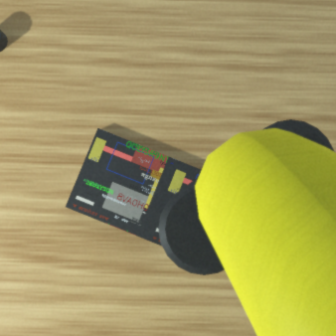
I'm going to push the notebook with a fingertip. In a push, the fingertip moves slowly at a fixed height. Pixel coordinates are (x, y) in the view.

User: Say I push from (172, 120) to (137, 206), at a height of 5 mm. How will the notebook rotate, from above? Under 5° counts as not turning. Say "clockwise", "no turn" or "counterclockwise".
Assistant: no turn
